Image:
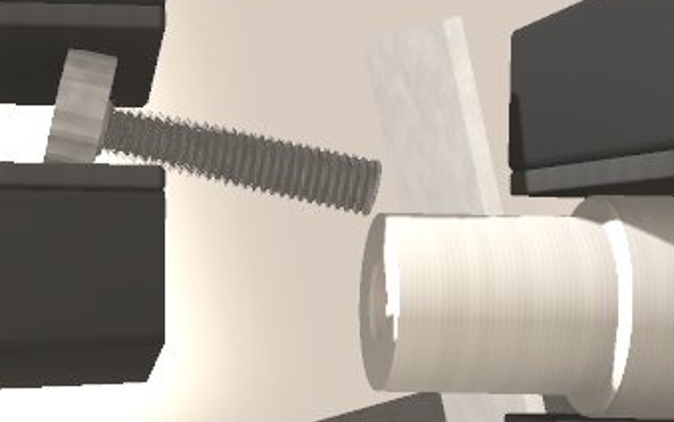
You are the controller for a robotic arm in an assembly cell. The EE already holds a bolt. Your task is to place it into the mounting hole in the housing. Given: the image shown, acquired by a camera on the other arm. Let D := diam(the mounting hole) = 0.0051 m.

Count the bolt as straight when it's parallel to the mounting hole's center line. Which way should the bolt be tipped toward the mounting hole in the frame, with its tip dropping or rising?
rising
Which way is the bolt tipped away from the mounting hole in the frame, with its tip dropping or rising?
dropping
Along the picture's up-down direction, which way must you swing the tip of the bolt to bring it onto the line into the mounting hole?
Upward
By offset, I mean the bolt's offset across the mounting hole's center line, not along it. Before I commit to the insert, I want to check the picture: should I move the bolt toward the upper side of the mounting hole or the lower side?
Move it toward the lower side in the picture.
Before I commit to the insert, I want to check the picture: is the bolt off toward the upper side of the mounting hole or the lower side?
It's off toward the upper side in the picture.
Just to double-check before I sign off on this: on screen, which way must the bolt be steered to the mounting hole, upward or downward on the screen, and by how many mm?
Downward, 7.6 mm
